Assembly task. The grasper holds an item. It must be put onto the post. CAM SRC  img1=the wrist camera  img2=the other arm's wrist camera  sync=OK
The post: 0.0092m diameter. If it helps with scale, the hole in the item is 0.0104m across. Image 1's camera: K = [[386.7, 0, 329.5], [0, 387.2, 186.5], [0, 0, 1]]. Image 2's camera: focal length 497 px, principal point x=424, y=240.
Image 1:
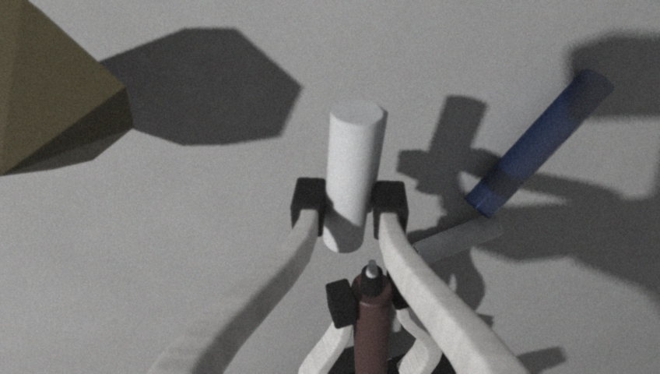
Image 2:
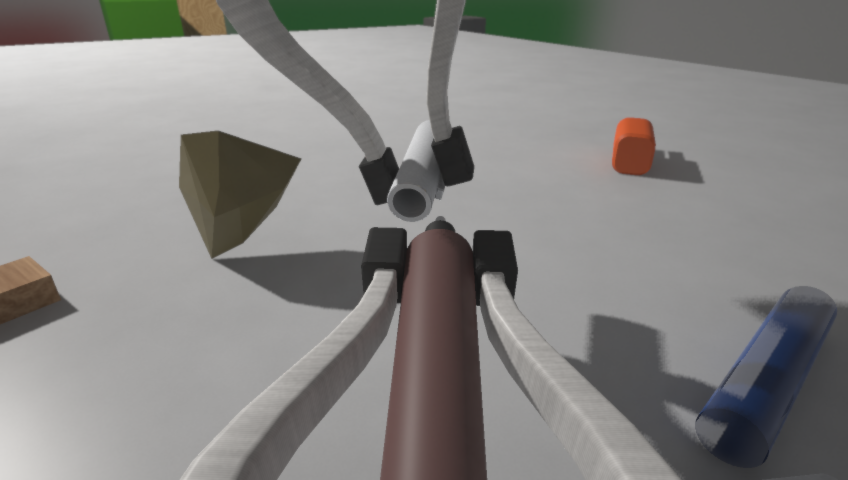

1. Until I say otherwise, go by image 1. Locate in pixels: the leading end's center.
x=343, y=238
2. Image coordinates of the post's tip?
x=372, y=262
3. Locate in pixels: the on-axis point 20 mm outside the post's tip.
x=372, y=225
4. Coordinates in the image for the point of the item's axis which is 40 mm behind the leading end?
x=353, y=142
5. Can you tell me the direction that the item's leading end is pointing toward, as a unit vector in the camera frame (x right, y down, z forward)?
[-0.05, 0.77, 0.64]
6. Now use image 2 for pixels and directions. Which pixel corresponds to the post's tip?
x=440, y=220
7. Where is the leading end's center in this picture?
x=409, y=203
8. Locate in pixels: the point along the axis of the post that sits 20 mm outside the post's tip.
x=441, y=185
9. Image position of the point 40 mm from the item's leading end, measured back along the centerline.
x=429, y=147
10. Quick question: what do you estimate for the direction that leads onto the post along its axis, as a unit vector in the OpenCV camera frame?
[-0.04, 0.58, -0.82]
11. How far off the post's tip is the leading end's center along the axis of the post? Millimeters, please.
13.8 mm
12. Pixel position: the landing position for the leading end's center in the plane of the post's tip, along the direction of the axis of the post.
x=406, y=228
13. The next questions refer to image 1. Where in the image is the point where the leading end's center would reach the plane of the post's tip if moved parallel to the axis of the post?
x=344, y=262
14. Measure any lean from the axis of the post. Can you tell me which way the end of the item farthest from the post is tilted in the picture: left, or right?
Right
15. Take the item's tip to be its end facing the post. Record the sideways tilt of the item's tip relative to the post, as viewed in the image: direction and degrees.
Left, 6.6°
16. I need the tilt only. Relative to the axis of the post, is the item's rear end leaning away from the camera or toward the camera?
away
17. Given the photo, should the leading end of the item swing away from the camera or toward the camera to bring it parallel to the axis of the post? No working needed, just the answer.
away
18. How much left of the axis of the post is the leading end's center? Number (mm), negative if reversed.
10.2
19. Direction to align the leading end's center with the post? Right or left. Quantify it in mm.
right, 10.2 mm
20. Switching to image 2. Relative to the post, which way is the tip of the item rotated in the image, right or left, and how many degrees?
Left, 6.8 degrees
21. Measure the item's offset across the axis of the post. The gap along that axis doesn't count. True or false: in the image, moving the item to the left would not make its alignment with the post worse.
False
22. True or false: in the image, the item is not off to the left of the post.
False
